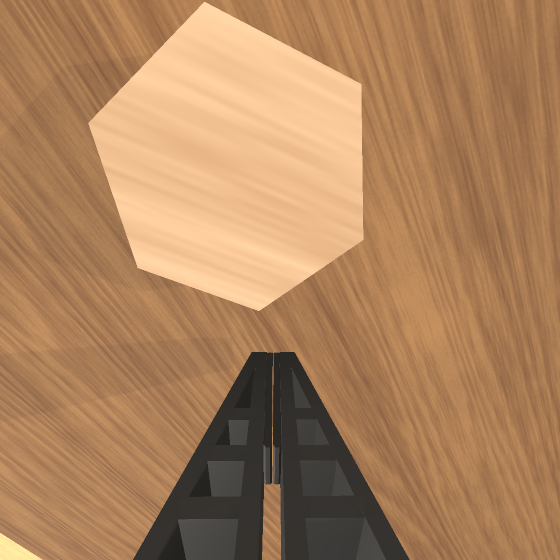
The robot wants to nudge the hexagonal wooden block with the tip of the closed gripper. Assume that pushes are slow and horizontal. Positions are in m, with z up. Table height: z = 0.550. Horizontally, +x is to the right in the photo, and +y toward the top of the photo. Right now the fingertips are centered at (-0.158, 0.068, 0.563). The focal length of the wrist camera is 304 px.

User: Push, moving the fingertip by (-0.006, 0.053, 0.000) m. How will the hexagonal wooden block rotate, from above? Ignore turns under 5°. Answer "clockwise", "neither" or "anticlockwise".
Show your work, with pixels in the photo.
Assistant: The push goes from (273, 368) to (245, 195).
In the photo, it goes mostly up.
The center of mass is at (242, 180).
The push's line passes through the center of mass.
Pushing up, through the center of mass, slides it with almost no turn.
Answer: neither
